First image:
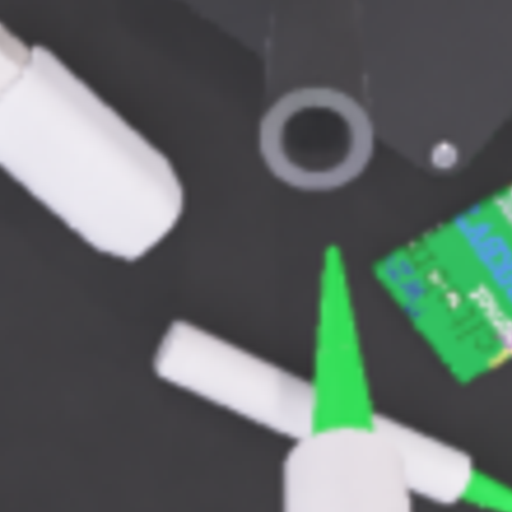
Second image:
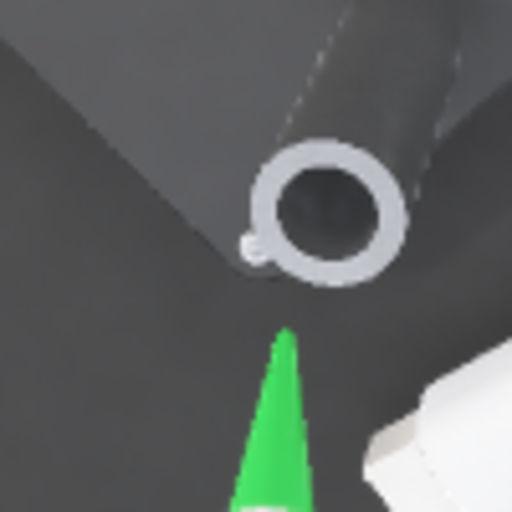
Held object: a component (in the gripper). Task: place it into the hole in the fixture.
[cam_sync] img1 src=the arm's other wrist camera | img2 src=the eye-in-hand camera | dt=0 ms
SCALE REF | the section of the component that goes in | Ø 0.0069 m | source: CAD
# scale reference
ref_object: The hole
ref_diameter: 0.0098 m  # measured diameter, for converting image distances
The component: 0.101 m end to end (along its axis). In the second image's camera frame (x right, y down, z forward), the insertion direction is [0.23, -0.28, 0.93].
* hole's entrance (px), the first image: [316, 139]
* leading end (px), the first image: [332, 252]
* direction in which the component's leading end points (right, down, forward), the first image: [-0.11, -0.50, 0.86]
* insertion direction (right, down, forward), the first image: [-0.11, -0.36, 0.93]
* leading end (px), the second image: [285, 338]
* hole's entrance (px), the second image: [327, 214]
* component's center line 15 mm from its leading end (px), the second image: [278, 437]
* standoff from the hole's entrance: 27.5 mm
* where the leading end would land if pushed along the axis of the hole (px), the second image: [341, 200]
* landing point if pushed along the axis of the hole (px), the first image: [329, 147]

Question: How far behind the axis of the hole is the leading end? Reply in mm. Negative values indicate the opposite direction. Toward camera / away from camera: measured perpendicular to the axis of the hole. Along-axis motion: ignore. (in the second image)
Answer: -1.9

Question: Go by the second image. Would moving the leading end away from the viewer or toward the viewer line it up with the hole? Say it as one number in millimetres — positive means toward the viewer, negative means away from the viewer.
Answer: -1.9

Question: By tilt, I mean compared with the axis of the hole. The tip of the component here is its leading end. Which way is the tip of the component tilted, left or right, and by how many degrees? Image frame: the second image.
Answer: Left, 8 degrees

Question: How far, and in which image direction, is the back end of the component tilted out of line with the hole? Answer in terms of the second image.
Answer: 8° to the right

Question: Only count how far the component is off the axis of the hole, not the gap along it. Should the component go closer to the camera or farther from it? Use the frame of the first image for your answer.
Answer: Closer

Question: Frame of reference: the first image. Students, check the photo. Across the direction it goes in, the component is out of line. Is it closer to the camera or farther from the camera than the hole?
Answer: Farther
